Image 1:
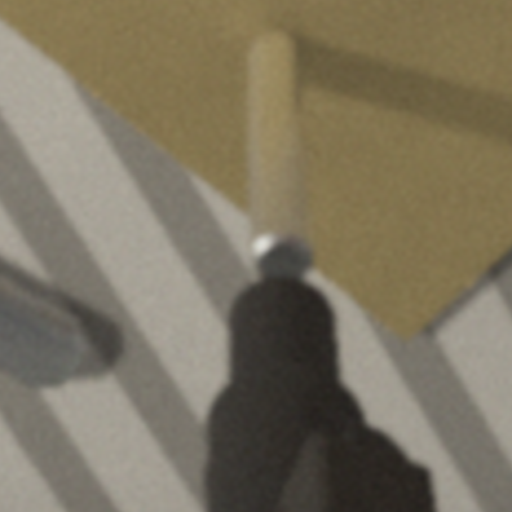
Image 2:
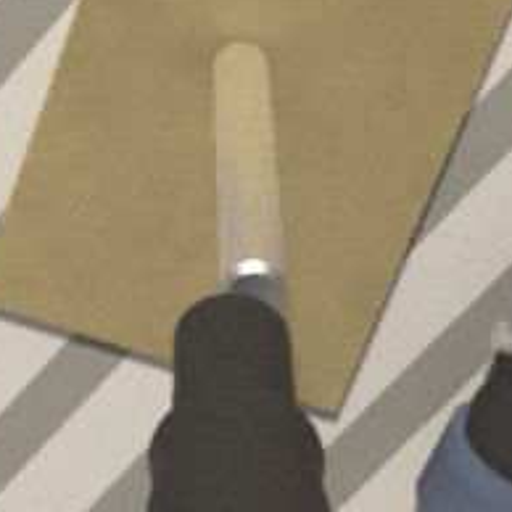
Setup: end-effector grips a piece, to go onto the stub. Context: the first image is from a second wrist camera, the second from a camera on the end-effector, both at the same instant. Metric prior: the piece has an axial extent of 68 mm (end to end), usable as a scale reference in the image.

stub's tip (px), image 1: [281, 264]
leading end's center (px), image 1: [282, 321]
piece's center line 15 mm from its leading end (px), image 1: [285, 405]
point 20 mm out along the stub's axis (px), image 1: [285, 370]
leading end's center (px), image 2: [231, 342]
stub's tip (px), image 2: [254, 295]
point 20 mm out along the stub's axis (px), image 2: [261, 411]
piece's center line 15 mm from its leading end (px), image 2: [235, 433]
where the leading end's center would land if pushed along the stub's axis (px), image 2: [230, 303]
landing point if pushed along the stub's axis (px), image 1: [281, 285]
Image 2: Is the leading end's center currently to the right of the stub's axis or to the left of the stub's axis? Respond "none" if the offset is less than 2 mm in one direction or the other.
left
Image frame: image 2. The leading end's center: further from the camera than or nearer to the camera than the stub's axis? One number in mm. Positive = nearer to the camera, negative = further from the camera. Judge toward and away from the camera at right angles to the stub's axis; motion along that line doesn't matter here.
-1
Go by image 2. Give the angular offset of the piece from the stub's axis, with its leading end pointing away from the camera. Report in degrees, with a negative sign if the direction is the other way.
0
